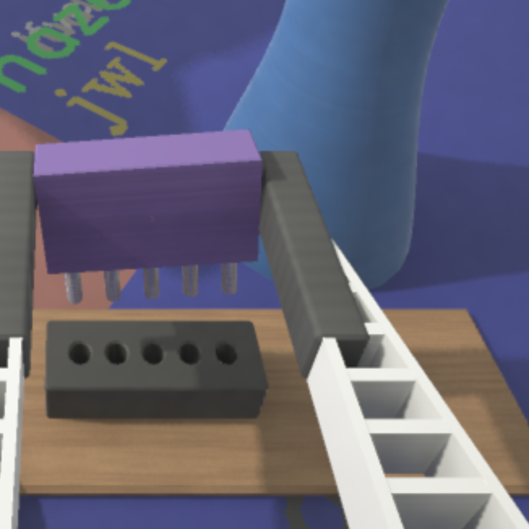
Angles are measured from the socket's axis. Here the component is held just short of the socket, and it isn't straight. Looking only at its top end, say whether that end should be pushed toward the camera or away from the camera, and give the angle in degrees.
Toward the camera, 7°
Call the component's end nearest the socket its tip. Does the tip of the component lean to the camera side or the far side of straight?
It leans to the camera side, by 7°.
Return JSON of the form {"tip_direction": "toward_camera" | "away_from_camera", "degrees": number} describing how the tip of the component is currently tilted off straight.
{"tip_direction": "toward_camera", "degrees": 7}
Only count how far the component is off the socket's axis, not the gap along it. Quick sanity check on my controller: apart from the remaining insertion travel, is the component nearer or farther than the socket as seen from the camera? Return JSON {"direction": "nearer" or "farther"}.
{"direction": "farther"}
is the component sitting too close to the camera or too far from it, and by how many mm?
too far from the camera, 3.0 mm
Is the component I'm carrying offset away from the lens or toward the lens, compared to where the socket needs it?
It's offset away from the lens.
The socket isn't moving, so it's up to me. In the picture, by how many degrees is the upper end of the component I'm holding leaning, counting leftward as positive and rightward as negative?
7°
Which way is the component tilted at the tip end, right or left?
Right
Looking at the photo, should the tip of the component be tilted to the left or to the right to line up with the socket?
To the left.
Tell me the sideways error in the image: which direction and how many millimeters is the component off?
Left, 2.0 mm
